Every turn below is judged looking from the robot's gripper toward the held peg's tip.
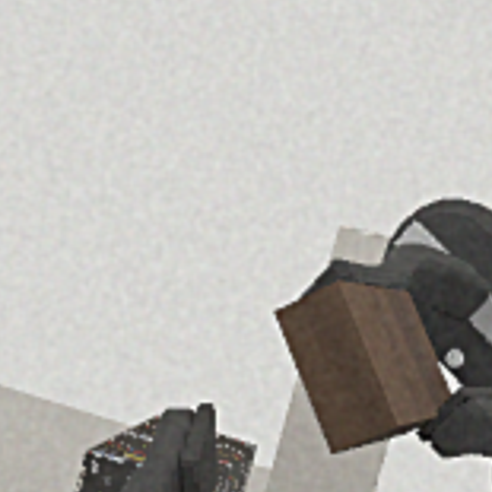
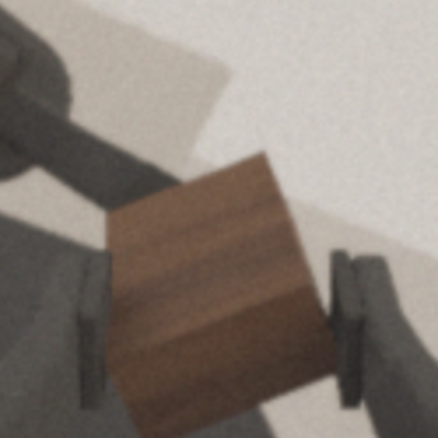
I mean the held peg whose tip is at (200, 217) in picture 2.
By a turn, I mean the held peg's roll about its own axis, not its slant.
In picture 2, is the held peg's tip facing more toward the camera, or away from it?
Away

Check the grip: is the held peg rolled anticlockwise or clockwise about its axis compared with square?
Anticlockwise

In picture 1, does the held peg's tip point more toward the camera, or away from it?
Toward

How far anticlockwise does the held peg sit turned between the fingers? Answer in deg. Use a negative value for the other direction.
22
